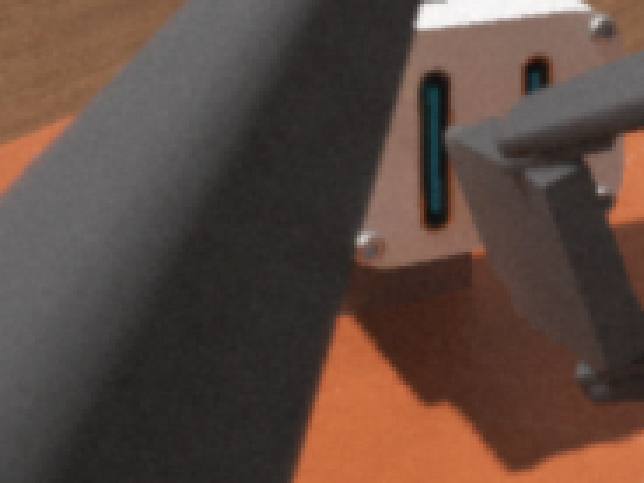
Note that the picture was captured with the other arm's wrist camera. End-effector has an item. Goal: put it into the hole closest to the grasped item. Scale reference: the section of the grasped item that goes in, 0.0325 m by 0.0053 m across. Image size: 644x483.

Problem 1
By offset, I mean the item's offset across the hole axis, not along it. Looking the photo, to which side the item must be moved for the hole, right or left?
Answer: Right

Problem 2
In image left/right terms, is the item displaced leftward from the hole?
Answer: Yes

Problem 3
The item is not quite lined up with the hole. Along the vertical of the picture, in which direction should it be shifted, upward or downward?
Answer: Upward

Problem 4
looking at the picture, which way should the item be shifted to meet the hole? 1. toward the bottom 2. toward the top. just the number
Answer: 2

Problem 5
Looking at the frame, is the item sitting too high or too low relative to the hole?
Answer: Too low

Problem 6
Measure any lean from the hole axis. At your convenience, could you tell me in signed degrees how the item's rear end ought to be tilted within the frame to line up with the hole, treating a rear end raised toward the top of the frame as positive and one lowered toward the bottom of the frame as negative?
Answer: -6.6°

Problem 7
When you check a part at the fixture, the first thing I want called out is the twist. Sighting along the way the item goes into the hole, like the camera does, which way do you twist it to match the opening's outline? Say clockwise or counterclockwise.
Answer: clockwise

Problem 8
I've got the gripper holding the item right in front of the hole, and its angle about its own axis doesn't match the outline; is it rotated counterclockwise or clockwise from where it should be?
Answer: It's rotated 17.3° counterclockwise from where it should be.

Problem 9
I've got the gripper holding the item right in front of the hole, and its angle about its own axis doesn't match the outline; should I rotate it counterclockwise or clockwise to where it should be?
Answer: Rotate it 17.3° clockwise.
